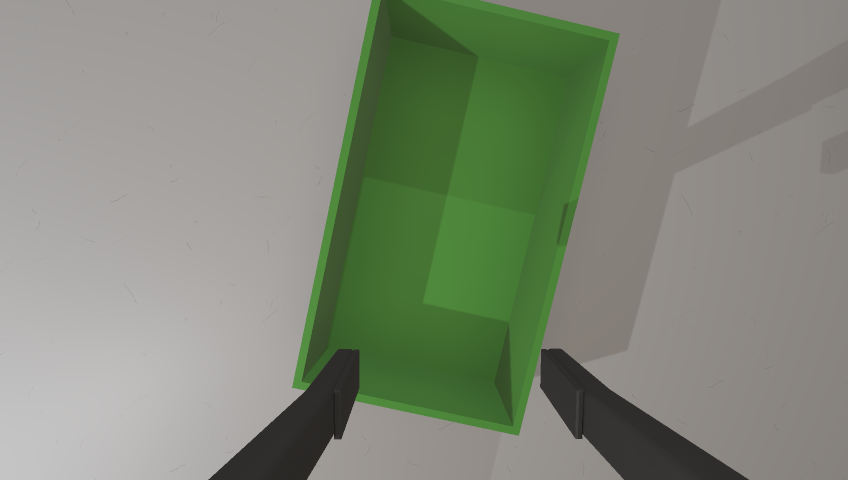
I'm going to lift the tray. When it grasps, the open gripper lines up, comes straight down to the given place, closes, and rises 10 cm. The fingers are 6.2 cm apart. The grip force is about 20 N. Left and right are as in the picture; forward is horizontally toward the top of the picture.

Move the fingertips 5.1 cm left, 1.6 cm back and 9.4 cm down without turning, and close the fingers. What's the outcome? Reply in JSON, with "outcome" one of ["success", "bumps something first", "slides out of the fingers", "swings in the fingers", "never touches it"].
{"outcome": "success"}
